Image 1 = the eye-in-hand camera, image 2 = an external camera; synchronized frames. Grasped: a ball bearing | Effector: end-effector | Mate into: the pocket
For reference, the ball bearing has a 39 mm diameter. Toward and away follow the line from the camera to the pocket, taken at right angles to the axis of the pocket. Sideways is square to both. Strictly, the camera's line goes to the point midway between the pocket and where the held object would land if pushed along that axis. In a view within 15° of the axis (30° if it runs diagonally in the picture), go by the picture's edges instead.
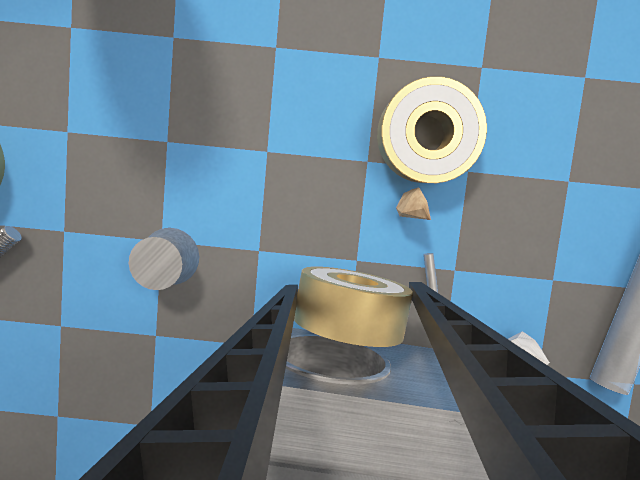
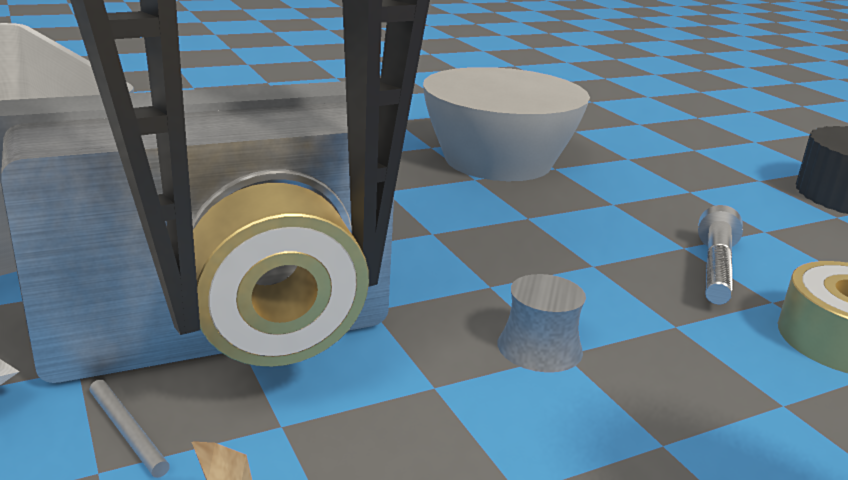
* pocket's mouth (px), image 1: (331, 354)
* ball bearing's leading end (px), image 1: (348, 326)
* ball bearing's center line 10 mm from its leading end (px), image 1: (353, 299)
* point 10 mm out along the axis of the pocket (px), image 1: (335, 328)
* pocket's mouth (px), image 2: (272, 251)
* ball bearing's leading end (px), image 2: (269, 258)
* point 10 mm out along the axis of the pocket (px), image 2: (282, 269)
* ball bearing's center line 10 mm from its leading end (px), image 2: (278, 278)
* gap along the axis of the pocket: 13 mm
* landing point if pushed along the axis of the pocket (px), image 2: (256, 235)
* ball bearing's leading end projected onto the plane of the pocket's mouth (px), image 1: (342, 361)
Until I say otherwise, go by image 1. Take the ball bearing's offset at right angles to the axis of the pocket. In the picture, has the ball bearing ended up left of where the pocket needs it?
No
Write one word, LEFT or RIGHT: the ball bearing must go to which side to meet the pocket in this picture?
LEFT
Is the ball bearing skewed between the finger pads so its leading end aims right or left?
left
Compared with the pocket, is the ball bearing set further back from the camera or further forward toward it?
Further forward
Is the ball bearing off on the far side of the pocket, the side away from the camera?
No
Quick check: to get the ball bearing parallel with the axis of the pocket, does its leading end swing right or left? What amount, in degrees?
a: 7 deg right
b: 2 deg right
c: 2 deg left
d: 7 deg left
b
